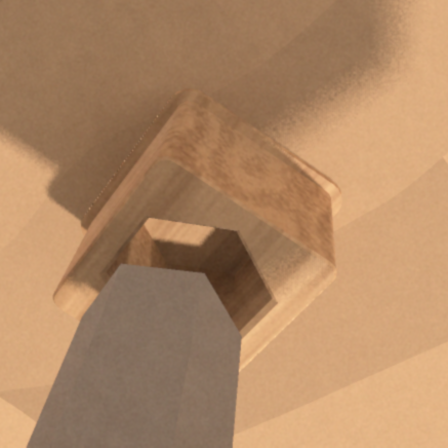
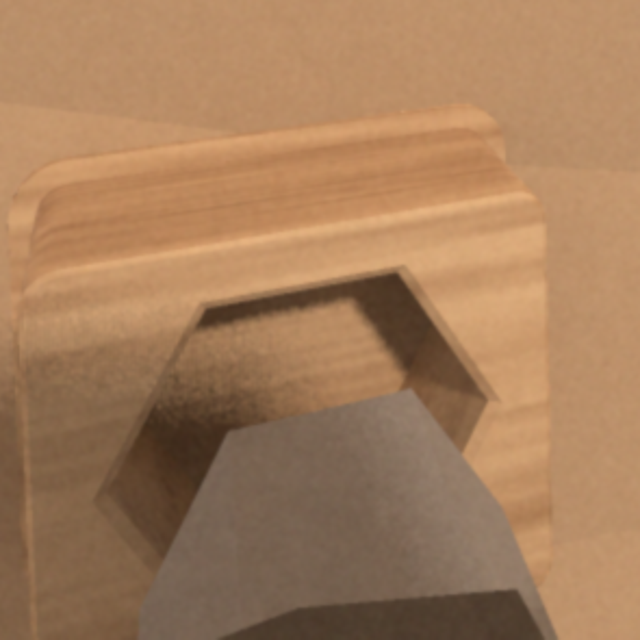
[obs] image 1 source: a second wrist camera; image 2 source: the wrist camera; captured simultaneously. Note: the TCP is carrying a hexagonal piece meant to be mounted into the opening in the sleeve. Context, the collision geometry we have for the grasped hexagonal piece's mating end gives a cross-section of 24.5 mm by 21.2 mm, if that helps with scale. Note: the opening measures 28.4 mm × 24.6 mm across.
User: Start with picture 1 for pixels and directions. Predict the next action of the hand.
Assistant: Shift the hexagonal piece 2 mm right. Then slide it straight in.
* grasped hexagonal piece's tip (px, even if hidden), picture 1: [162, 321]
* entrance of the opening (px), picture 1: [187, 288]
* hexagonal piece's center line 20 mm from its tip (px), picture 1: [130, 445]
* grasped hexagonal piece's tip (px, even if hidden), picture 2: [329, 547]
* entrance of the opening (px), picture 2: [310, 448]
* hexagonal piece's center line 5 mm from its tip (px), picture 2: [337, 589]
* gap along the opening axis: 9 mm
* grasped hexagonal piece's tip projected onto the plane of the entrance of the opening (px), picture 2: [312, 481]
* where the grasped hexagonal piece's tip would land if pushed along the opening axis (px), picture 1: [174, 280]
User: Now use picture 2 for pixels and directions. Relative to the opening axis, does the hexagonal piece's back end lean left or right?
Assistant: left
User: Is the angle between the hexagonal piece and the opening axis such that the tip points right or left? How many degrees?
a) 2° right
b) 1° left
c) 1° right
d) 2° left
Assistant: a
